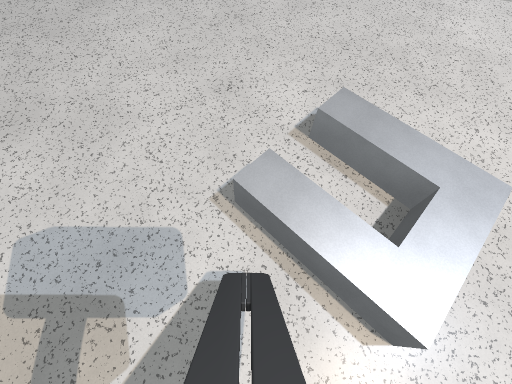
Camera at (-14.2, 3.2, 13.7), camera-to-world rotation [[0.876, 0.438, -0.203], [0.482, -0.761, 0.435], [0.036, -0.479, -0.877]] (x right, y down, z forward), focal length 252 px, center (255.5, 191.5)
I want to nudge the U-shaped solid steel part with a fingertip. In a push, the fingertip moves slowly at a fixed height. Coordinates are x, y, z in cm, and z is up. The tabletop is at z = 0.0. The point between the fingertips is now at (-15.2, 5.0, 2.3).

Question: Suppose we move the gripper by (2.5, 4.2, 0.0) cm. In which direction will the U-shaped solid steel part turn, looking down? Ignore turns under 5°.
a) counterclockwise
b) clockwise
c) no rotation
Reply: c

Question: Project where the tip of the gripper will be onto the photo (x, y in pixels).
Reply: (332, 224)

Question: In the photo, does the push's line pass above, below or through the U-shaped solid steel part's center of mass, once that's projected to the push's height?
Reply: Through it

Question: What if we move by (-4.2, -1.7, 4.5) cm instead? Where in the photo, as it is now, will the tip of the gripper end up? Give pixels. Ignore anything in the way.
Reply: (90, 227)

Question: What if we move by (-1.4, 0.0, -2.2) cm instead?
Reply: (223, 270)

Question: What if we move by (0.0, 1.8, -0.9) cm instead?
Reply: (263, 247)
